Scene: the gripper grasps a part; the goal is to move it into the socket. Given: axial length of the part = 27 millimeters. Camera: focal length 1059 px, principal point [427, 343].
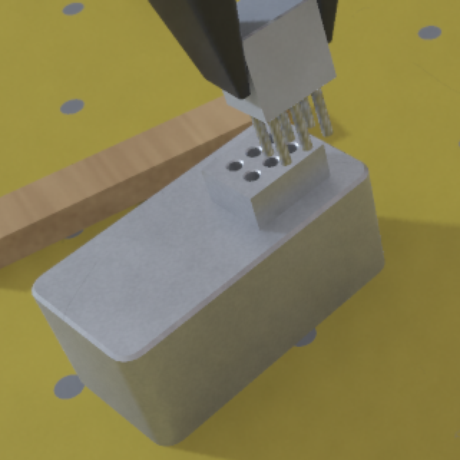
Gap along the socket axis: 1.1 cm
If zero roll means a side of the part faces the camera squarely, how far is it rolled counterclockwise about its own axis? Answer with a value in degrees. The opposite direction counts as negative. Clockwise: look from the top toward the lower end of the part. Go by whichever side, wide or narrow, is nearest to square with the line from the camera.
31
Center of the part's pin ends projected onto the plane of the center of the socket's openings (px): [309, 187]
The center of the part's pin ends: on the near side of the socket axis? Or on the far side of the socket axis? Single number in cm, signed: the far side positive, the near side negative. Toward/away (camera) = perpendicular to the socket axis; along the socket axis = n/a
-1.2
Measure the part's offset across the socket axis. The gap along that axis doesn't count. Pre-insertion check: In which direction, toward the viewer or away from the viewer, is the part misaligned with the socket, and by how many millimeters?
Toward the viewer, 12 mm
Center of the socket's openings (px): [262, 156]
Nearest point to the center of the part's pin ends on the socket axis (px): [250, 112]
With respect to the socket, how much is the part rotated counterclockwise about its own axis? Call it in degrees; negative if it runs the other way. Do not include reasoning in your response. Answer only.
-2
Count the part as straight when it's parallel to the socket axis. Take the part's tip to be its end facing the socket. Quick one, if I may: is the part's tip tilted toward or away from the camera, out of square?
Toward
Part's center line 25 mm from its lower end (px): [259, 19]
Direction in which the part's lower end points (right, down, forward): [0.17, 0.69, 0.70]
